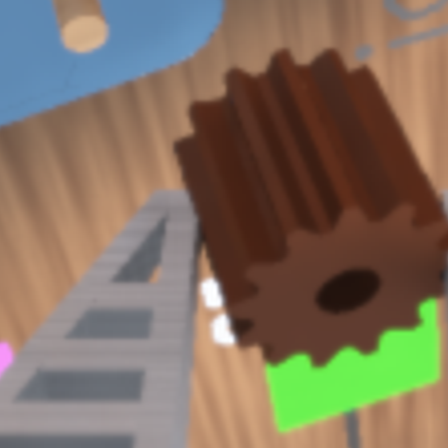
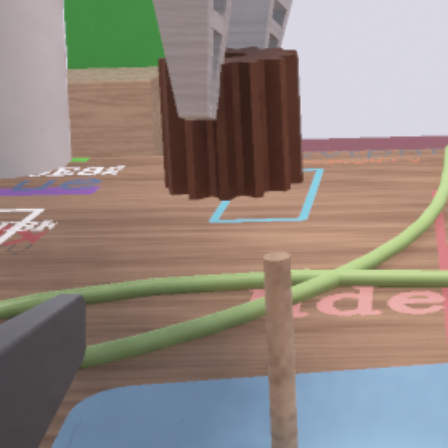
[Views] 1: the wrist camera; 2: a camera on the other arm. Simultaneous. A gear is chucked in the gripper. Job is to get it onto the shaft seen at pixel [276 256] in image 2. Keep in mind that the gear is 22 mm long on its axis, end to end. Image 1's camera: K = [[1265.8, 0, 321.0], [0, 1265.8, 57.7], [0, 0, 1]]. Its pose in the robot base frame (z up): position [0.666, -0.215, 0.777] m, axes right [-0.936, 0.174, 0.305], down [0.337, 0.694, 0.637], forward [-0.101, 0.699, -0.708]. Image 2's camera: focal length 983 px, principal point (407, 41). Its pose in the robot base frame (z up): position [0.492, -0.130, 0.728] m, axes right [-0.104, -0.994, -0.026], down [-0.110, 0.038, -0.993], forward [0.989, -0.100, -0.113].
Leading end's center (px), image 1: (282, 132)
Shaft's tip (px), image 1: (84, 34)
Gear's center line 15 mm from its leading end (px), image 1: (325, 236)
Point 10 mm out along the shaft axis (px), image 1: (101, 92)
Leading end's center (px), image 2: (235, 182)
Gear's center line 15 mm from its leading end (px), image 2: (231, 96)
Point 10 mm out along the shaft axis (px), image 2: (274, 205)
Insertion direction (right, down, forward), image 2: [0.03, 0.99, 0.11]
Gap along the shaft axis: 19.0 mm
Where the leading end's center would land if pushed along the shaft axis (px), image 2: (240, 289)
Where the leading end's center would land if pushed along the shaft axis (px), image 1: (235, 21)

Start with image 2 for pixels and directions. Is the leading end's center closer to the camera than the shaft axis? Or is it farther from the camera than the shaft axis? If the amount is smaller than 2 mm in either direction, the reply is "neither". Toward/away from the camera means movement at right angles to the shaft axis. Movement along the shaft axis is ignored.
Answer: Closer

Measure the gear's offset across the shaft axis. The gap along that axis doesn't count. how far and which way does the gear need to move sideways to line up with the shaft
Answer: 6.8 mm right

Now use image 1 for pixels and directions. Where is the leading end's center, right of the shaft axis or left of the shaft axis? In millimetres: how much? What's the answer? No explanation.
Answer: 16.7 mm right
